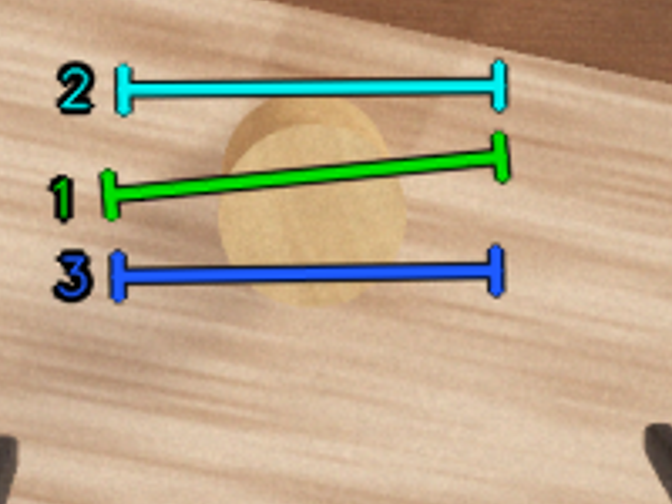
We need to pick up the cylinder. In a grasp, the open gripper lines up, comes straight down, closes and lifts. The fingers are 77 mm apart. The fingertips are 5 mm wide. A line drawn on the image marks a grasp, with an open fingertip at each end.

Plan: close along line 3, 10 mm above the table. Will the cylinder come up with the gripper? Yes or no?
No
